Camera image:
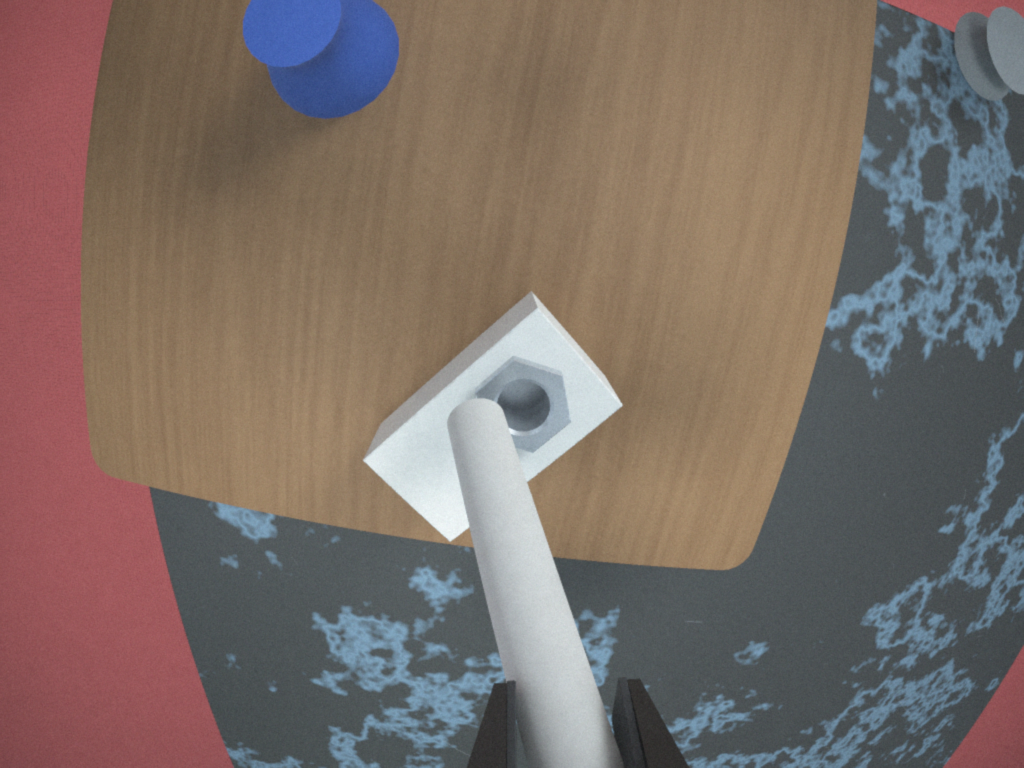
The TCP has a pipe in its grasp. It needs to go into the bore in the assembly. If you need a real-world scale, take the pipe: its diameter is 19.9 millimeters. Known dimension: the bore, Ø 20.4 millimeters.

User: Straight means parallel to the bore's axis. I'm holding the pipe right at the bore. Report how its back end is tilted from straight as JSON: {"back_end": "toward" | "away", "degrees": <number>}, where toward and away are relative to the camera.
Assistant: {"back_end": "away", "degrees": 20}
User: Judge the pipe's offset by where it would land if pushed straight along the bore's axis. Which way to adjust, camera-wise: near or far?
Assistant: Far.
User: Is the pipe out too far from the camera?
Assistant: No
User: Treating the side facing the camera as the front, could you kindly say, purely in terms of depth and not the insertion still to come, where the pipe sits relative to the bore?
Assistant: In front of it
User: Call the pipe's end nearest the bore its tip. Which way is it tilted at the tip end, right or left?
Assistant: left
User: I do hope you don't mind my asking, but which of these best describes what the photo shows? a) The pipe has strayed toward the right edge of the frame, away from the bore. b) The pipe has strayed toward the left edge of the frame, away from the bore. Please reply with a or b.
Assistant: b
